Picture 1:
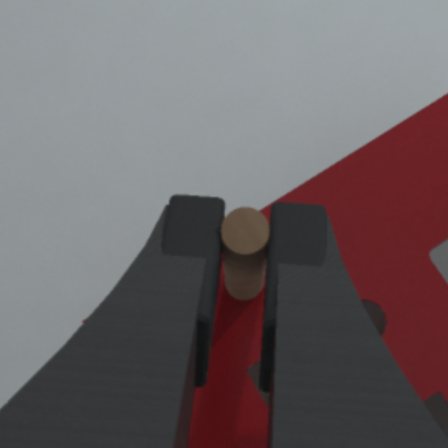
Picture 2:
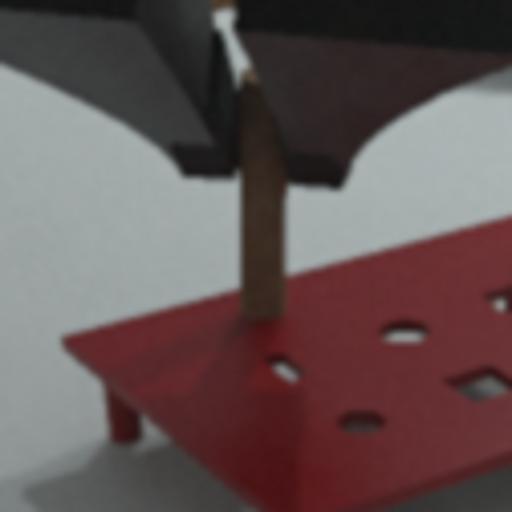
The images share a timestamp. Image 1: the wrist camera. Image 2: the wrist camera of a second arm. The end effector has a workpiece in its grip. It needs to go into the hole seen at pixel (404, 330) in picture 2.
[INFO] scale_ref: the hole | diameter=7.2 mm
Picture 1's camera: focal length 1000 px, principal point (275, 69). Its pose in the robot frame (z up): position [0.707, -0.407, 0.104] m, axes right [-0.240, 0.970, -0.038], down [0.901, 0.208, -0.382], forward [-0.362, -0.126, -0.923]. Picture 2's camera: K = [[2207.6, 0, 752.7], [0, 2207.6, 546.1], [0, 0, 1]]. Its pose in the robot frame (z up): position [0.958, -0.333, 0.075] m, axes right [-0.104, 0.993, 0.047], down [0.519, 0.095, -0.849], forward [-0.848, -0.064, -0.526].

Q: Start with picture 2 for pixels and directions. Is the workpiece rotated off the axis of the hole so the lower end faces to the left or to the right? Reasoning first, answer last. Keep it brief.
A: Lower end at (263, 309)
30 mm back along its center line: (263, 110)
If it were straight, that would be at (247, 110)
The difference has a component of 15.8 px to the right
At about 7.5 px/mm, that's 15.8 / 7.5 = 2.1 mm
Its top leans asin(2.1 / 30) = 4° that way, so its lower end points to the left
Answer: Left
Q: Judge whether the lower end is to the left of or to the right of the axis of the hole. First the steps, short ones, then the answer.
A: Lower end at (263, 309), hole at (404, 330)
Gap along the axis ≈ 0.4 mm
Pushed straight in, it lands at (263, 312)
Its miss has a component of 140.0 px to the left
Scale that way ≈ 7.12 px/mm
Offset = 140.0 / 7.12 = 19.7 mm
Answer: Left
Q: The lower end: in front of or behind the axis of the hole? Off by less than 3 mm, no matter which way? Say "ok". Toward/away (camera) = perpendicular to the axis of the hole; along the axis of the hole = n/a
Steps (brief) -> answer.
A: Lower end at (263, 309), hole at (404, 330)
Gap along the axis ≈ 0.4 mm
Pushed straight in, it lands at (263, 312)
Its miss has a component of 23.9 px away from the viewer
Scale that way ≈ 3.09 px/mm
Offset = 23.9 / 3.09 = 7.7 mm
Answer: Behind
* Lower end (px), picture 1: (244, 280)
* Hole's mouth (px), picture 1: (364, 321)
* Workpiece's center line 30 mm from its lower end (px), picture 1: (245, 238)
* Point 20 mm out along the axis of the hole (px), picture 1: (370, 301)
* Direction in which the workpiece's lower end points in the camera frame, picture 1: [-0.03, 0.39, 0.92]
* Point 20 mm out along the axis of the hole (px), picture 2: (399, 199)
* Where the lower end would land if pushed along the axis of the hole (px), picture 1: (244, 280)
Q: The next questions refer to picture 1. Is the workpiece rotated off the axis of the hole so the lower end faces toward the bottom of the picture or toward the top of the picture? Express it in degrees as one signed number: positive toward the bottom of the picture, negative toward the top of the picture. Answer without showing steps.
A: 1
